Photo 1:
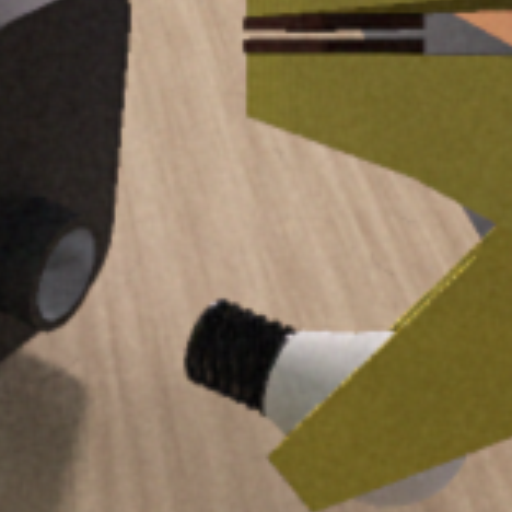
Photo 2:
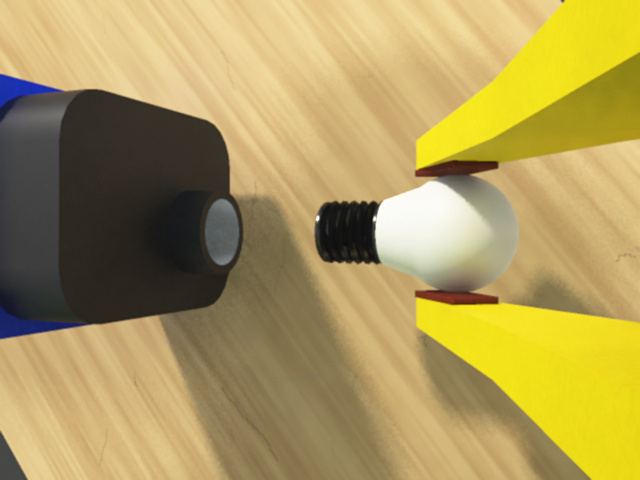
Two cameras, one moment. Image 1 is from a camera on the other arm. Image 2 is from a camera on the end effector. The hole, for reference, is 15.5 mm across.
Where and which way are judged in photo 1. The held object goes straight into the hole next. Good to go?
Yes. It's lined up and straight, so guide it straight in.
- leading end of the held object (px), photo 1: (206, 339)
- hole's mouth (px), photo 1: (66, 274)
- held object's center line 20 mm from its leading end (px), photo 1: (324, 391)
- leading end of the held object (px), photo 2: (326, 232)
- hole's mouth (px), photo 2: (222, 232)
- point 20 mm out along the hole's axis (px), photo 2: (300, 231)
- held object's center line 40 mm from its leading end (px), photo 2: (510, 233)
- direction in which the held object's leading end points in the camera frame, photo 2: [-0.92, -0.01, 0.40]
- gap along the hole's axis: 26 mm
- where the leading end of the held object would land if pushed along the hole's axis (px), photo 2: (223, 232)
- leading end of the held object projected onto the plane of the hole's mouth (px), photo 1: (66, 277)
